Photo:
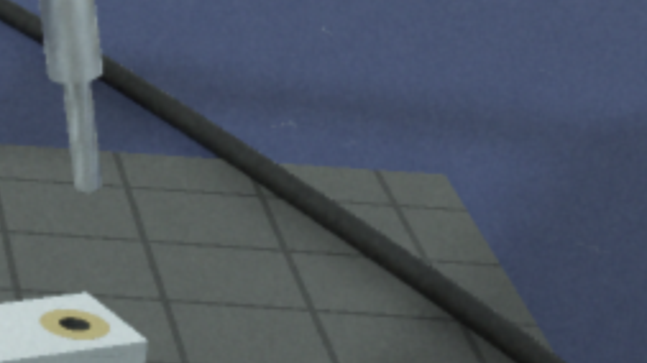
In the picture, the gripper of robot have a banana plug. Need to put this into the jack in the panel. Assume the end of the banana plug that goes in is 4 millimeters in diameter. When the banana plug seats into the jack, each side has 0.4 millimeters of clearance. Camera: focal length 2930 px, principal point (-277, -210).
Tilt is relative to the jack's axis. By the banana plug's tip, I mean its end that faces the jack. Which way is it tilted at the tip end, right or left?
right
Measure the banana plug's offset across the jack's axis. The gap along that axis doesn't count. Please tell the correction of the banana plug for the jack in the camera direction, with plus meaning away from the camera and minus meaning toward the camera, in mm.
-1.5 mm
